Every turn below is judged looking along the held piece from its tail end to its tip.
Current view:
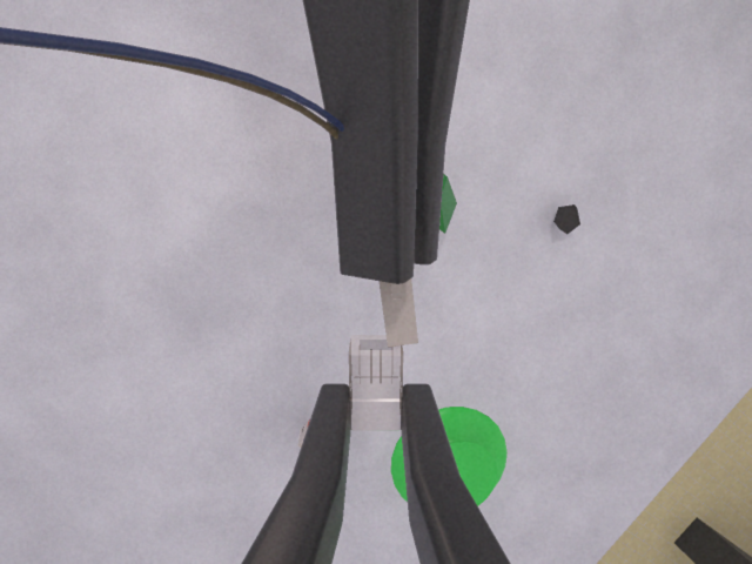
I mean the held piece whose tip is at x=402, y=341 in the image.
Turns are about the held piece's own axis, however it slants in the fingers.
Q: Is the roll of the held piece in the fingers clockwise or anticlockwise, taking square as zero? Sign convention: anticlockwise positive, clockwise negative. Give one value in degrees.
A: 30
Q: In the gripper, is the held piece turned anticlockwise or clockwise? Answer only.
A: anticlockwise
